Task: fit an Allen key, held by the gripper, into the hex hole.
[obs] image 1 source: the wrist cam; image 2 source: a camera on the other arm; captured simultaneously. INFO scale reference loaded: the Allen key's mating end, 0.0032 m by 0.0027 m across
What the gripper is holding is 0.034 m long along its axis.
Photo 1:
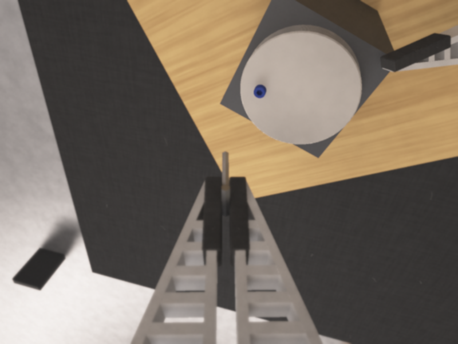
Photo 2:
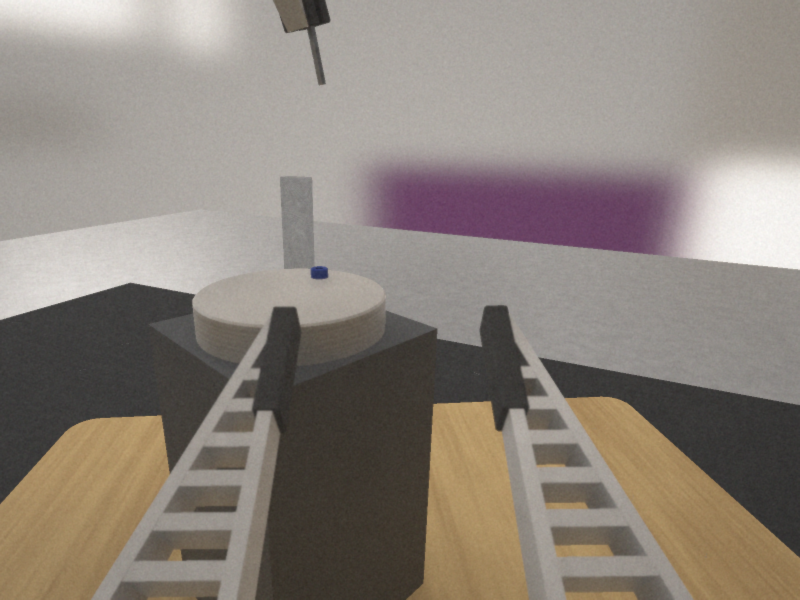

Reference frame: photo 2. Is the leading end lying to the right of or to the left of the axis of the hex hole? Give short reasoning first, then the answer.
Leading end at (322, 84), hex hole at (319, 268)
Gap along the axis ≈ 68.7 mm
Pushed straight in, it lands at (325, 267)
Its miss has a component of 6.6 px to the right
Scale that way ≈ 2.48 px/mm
Offset = 6.6 / 2.48 = 2.7 mm
Answer: Right

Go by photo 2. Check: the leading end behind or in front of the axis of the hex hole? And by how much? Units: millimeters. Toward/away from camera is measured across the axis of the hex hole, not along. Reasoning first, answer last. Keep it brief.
Photo 2: leading end at (322, 84), hex hole at (319, 268)
Photo 1: leading end at (225, 153), hex hole at (259, 92)
Let g be the gap along the axis, d the offset away from photo 2's camera, and s the offset to the right in photo 2
s ≈ 2.7 mm
In photo 2 it looks 66.8 mm out along the axis: 0.97 g + 0.25 d = 66.8
In photo 1 it looks -2.9 mm across the axis (right is positive): -0.69 d - 0.72 s = -2.9
Solving: g = 68.5 mm, d = 1.4 mm
Answer: 1.4 mm behind

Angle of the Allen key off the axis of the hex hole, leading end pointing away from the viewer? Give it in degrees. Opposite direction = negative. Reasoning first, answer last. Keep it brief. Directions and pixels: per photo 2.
If it were straight, the Allen key would be seen about 95° from end-on
It's seen about 84° from end-on
Its tail end leans 95 - 84 = 11° toward the viewer, so its leading end points away from the viewer
Answer: 11
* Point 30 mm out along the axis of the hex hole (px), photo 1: (249, 116)
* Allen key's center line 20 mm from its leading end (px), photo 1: (225, 186)
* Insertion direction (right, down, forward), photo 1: [0.24, -0.58, 0.78]
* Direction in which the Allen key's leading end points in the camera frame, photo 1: [-0.01, -0.66, 0.75]
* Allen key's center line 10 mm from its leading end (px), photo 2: (316, 54)
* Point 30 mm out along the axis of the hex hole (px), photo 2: (317, 192)
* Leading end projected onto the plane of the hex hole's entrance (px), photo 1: (255, 89)

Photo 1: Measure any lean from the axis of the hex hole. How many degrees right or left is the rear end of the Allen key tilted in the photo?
15° right.
